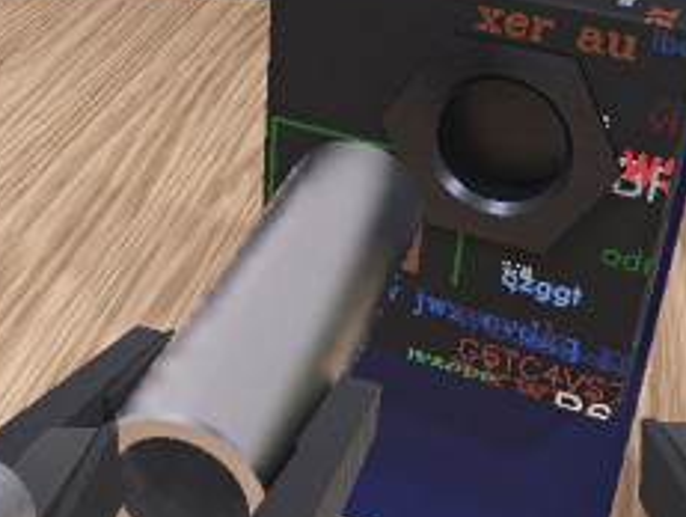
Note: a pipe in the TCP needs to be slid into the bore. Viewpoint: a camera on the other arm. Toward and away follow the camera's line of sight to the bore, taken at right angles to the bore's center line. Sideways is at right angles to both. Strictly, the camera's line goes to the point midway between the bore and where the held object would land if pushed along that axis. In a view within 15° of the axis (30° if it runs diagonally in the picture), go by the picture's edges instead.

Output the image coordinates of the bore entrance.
(497, 146)
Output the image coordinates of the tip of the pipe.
(354, 204)
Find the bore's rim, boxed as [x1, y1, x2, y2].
[433, 83, 564, 206]
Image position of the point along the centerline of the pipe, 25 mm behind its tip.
(315, 269)
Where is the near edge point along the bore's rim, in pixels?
(537, 100)
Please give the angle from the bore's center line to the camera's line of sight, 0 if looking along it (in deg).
29
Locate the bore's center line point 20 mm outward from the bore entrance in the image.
(466, 186)
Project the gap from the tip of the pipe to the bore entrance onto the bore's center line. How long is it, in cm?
3.72 cm
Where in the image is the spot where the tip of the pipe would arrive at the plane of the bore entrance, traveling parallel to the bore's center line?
(421, 130)
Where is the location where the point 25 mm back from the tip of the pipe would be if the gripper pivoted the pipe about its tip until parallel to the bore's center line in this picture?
(299, 265)
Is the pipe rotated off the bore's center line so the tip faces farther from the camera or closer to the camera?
farther
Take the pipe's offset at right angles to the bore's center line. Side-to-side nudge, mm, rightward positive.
14.6 mm
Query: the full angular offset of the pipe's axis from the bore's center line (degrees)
7
